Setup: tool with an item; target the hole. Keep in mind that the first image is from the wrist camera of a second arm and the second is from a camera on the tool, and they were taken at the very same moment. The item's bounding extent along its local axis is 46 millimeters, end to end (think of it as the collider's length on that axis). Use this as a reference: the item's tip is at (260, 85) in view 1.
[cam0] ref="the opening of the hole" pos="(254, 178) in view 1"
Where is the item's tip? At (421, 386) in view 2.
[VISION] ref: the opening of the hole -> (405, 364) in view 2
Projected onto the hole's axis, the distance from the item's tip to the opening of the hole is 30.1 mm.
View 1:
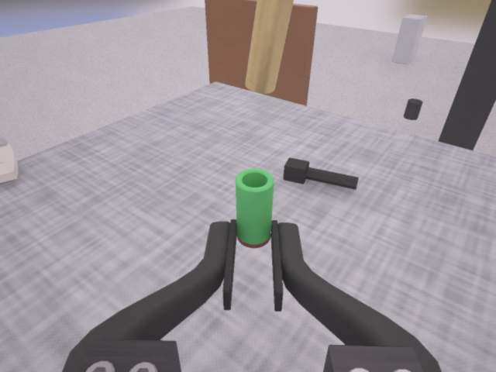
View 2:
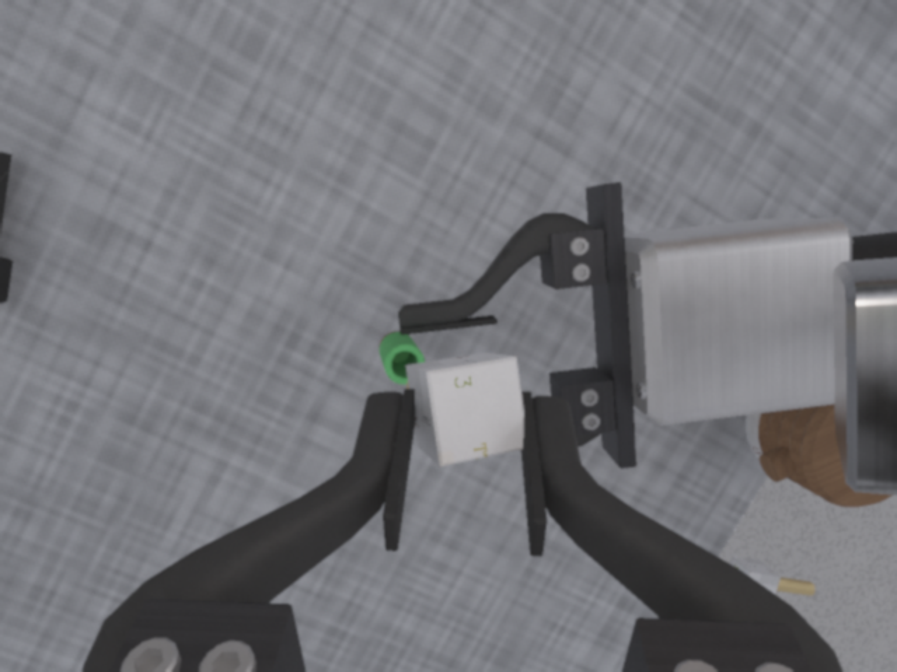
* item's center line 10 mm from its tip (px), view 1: (267, 46)
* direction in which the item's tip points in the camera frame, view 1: [-0.14, 0.71, 0.69]
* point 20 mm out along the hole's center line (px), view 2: (413, 381)
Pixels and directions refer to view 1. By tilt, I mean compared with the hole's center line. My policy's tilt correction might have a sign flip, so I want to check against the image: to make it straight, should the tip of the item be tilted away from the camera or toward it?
The tip should be tilted toward the camera.
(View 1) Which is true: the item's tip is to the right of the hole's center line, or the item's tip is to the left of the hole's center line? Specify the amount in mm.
1.0 mm right
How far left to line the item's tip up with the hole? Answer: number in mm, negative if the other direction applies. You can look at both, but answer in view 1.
+1.0
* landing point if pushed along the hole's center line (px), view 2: (408, 361)
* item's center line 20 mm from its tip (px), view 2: (442, 395)
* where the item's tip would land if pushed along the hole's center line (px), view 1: (257, 180)
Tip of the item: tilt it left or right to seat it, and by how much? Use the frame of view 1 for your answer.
Right by 8°
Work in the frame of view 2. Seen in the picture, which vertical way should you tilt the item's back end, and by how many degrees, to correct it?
Down, 9°
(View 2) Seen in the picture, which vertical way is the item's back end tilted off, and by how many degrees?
Up, 9°
